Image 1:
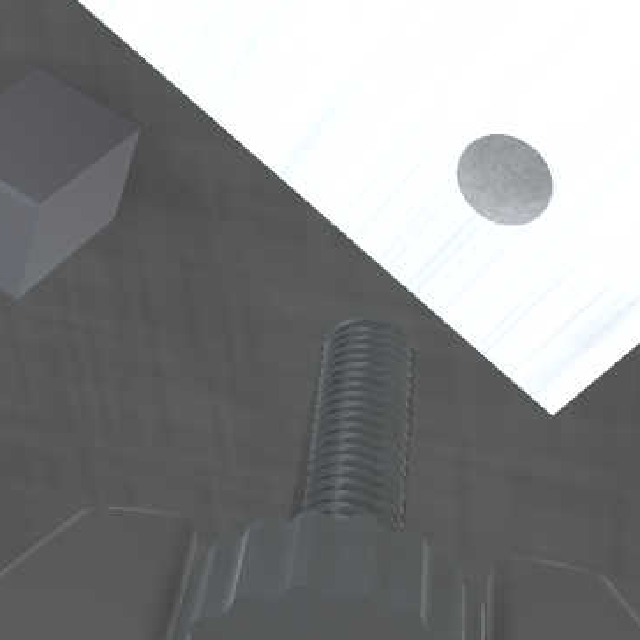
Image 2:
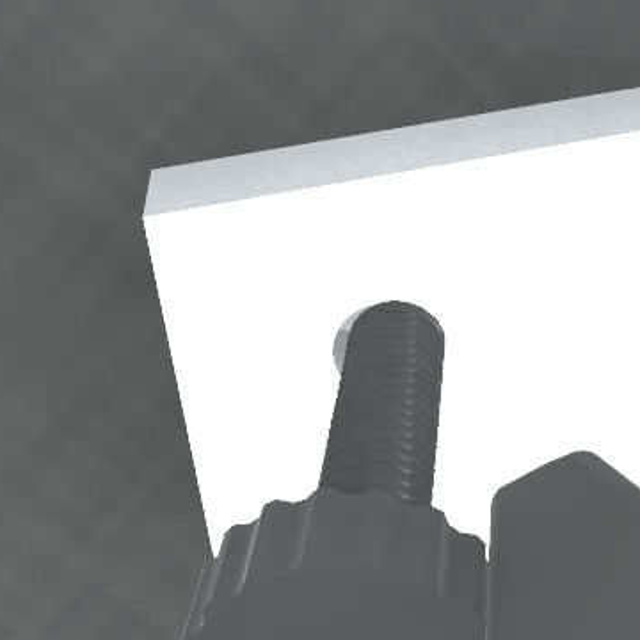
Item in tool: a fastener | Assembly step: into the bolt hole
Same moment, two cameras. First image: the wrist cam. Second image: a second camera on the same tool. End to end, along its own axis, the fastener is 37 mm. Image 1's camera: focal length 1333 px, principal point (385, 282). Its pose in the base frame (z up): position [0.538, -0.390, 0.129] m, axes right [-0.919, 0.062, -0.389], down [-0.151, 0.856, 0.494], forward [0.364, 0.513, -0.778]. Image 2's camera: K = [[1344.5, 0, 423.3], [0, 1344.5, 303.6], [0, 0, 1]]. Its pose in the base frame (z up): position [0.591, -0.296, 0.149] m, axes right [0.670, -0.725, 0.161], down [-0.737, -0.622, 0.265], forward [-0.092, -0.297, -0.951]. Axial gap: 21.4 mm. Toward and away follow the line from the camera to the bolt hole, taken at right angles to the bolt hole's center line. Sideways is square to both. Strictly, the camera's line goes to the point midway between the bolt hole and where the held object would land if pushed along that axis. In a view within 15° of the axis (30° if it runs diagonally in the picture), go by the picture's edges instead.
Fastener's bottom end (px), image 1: (368, 353)
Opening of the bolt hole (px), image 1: (504, 180)
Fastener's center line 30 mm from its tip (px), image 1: (334, 617)
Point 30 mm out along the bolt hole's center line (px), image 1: (373, 358)
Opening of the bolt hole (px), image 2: (379, 349)
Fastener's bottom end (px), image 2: (397, 340)
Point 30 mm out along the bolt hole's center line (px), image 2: (431, 467)
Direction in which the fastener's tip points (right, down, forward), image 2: [0.06, -0.50, 0.86]
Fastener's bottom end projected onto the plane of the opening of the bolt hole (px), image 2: (365, 275)
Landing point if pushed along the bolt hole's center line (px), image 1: (458, 232)
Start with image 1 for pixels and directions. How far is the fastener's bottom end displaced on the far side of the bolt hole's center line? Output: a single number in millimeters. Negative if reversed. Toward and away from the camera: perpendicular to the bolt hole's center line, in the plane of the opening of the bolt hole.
+8
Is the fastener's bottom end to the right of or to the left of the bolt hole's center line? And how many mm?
Left, 1 mm
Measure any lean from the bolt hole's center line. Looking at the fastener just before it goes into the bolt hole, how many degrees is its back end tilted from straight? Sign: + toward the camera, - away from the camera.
+12°
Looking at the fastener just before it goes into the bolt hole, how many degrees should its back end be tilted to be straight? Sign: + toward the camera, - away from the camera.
-12°
